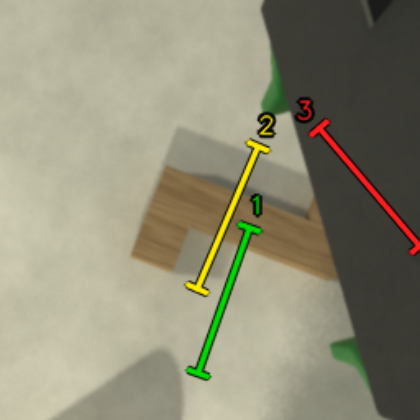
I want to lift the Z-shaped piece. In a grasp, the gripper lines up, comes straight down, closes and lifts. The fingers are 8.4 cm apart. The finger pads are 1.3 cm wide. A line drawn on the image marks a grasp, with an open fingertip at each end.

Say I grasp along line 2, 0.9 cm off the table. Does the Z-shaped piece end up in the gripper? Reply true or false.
true
